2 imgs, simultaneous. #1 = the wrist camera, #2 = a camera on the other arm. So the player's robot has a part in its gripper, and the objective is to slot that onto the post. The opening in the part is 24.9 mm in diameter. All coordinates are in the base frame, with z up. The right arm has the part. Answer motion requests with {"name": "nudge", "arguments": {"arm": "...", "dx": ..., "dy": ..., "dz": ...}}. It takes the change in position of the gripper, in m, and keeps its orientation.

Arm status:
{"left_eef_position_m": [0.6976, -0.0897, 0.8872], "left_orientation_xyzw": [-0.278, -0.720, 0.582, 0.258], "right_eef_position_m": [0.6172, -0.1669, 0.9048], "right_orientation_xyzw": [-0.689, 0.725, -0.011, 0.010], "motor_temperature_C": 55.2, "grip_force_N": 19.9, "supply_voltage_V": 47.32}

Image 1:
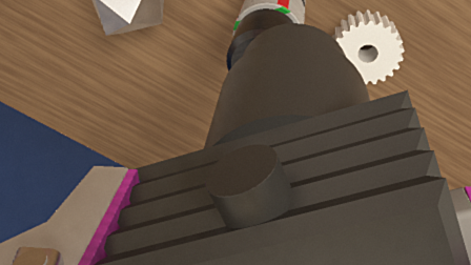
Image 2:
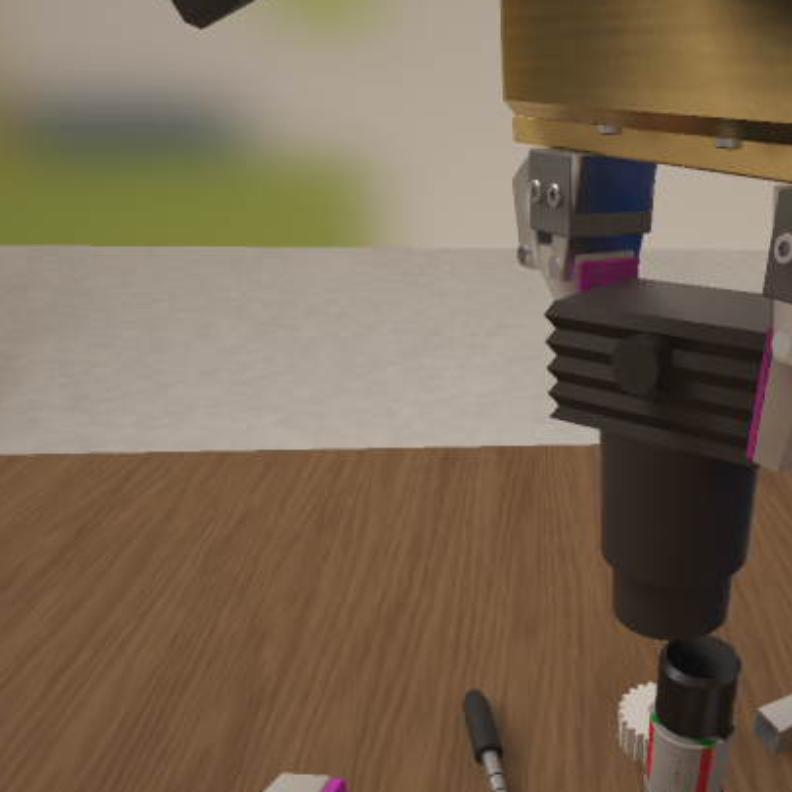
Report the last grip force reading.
19.9 N
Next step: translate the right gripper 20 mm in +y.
{"name": "nudge", "arguments": {"arm": "right", "dx": 0.0000, "dy": 0.0200, "dz": 0.0000}}
